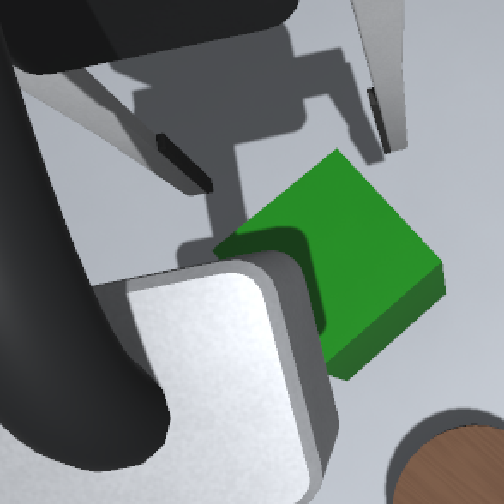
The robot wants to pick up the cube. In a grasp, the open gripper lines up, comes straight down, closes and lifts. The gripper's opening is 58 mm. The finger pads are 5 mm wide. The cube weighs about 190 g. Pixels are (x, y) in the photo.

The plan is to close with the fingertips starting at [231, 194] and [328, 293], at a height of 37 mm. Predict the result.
A finger hits the cube on the way in.
